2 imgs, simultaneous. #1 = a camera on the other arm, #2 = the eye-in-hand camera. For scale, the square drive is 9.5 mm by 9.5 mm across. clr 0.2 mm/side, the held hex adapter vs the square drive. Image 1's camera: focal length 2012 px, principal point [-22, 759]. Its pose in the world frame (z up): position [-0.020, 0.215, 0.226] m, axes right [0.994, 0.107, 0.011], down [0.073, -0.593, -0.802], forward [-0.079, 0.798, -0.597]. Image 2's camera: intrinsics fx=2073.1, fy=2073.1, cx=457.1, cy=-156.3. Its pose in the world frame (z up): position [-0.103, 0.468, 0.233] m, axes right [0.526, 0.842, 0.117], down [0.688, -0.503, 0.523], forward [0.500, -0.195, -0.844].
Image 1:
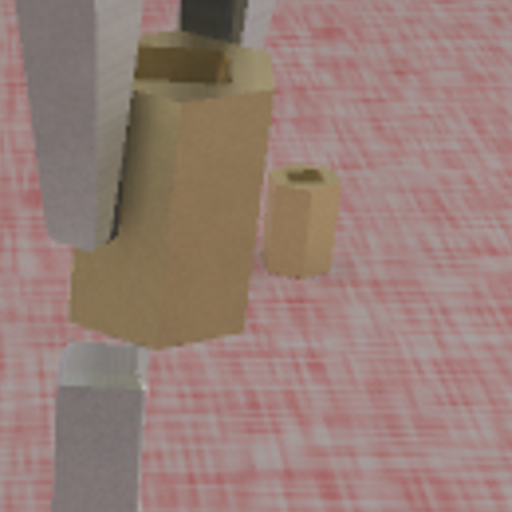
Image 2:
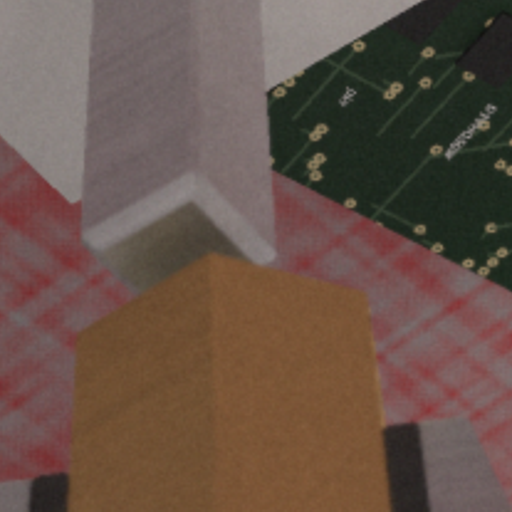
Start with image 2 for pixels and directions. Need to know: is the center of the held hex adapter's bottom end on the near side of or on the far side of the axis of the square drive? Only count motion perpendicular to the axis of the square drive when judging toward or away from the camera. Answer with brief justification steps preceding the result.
Image 2: leading end at [233, 366], square drive at [179, 259]
Image 1: leading end at [155, 307], square drive at [104, 358]
Let g be the gap along the axis, d the offset away from image 2's camera, and s the offset to the right in image 2
s ≈ 3.3 mm
In image 2 it looks 6.7 mm out along the axis: 0.68 g + 0.73 d - 0.01 s = 6.7
In image 1 it looks 5.4 mm out along the axis: 0.9 g - 0.26 d + 0.34 s = 5.4
Solving: g = 5.8 mm, d = 3.8 mm
Answer: Far side

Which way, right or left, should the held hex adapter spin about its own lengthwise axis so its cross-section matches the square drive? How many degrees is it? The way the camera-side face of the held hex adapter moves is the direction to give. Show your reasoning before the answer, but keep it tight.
Across its leading end, its midline runs from [113, 436] to [358, 293]
Matched to the square drive, that would run from [109, 432] to [362, 297]
So it's rolled about 3° left
Answer: Right, 3°

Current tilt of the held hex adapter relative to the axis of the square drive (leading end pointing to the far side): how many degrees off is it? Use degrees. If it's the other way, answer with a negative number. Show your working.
If it were straight, the held hex adapter would be seen about 46° from end-on
It's seen about 48° from end-on
Its tail end leans 48 - 46 = 2° to the far side, so its leading end points to the near side
Answer: -2
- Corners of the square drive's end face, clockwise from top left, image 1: [69, 340], [142, 344], [139, 376], [64, 372]
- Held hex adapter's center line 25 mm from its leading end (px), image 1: [178, 70]
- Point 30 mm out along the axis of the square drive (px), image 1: [118, 75]
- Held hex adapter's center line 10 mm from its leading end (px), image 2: [238, 494]
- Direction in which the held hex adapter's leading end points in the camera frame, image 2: [-0.12, -0.55, 0.83]
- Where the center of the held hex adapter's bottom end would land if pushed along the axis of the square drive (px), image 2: [231, 301]
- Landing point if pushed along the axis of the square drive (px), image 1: [151, 358]
